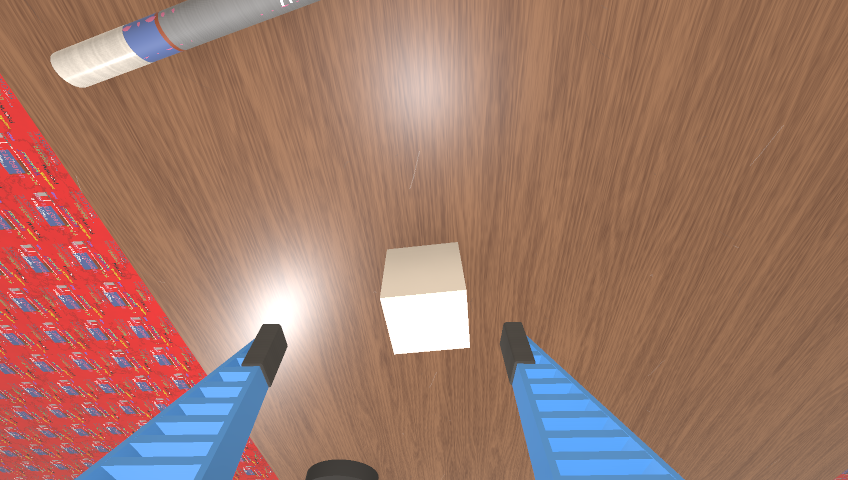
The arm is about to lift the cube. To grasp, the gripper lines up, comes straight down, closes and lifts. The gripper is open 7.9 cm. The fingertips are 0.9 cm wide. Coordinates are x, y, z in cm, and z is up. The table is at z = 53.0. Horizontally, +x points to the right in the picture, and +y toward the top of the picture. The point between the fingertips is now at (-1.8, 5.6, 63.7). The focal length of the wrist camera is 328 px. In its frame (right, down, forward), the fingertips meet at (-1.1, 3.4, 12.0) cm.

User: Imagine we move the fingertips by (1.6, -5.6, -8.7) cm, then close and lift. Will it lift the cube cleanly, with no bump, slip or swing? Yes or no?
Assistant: Yes

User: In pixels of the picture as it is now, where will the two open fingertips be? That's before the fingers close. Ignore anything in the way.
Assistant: (372, 290) and (487, 289)
